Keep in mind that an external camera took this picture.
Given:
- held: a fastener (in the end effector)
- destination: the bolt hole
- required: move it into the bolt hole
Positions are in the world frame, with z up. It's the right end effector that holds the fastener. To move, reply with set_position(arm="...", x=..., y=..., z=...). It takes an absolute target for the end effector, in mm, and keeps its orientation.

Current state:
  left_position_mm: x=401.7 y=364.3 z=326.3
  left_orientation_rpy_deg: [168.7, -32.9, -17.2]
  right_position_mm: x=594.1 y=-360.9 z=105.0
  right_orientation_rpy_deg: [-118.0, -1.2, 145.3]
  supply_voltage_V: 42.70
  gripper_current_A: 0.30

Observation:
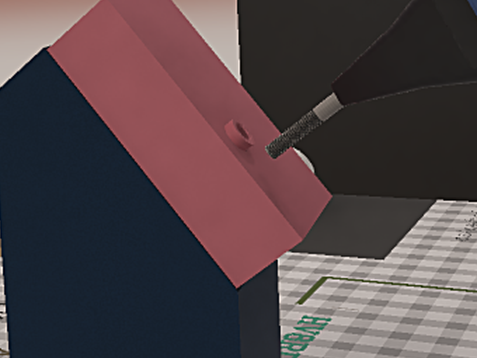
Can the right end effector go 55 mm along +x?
set_position(arm="right", x=649.1, y=-360.9, z=105.0)

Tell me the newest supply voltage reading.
42.70 V
